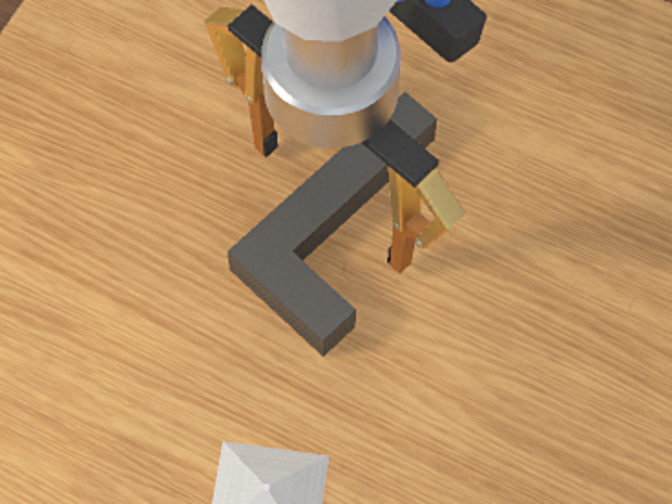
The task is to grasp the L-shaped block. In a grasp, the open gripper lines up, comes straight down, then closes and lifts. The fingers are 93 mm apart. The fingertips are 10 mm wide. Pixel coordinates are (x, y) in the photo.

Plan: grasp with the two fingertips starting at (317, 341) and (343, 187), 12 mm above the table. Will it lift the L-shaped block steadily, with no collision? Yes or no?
No
